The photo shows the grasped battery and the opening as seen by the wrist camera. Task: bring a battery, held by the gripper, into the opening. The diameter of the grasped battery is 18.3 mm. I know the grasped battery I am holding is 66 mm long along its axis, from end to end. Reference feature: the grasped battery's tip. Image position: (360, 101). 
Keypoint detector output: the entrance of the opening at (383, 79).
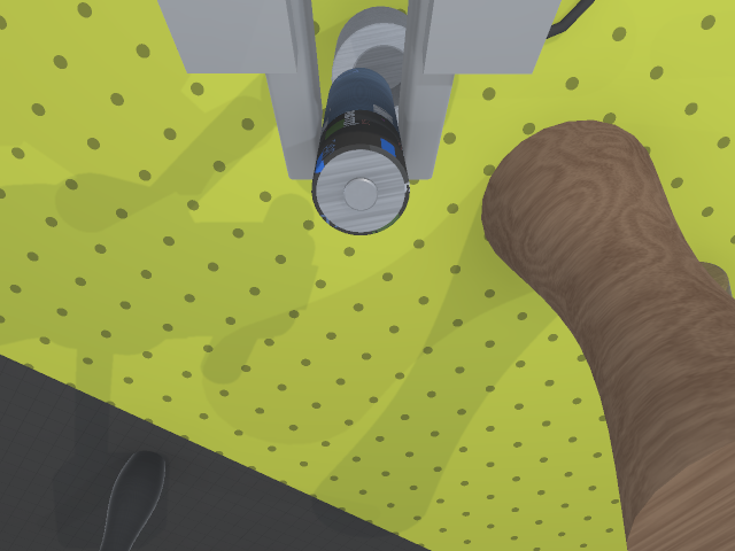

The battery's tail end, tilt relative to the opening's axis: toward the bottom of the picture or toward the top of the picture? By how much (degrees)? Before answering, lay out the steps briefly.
Leading end at (360, 101)
50 mm back along its center line: (360, 163)
If it were straight, that would be at (360, 170)
The difference has a component of 6.2 px toward the top of the picture
At about 4.52 px/mm, that's 6.2 / 4.52 = 1.4 mm
Its tail end leans asin(1.4 / 50) = 2° that way, so its leading end points toward the bottom of the picture
Answer: 2° up
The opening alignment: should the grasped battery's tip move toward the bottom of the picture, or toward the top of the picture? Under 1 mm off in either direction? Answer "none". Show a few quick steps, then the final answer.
Leading end at (360, 101), opening at (383, 79)
Gap along the axis ≈ 15.9 mm
Pushed straight in, it lands at (360, 86)
Its miss has a component of 6.6 px toward the bottom of the picture
Scale that way ≈ 3.34 px/mm
Offset = 6.6 / 3.34 = 2.0 mm
Answer: up
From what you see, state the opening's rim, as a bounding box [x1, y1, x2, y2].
[352, 46, 414, 109]
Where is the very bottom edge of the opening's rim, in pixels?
(383, 109)
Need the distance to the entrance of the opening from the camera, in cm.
18.2 cm
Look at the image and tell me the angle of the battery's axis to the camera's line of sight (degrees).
14
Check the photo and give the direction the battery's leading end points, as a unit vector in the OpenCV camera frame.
[-0.01, -0.53, 0.85]
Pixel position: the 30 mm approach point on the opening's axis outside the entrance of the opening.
(387, 108)
